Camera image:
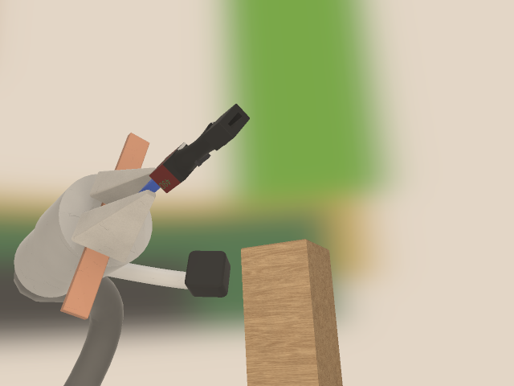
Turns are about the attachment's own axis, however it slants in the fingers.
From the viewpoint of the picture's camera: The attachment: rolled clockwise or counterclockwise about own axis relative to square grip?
Clockwise
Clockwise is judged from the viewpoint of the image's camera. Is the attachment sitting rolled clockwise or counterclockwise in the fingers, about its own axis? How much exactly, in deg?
21° clockwise
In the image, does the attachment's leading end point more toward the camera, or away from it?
Toward
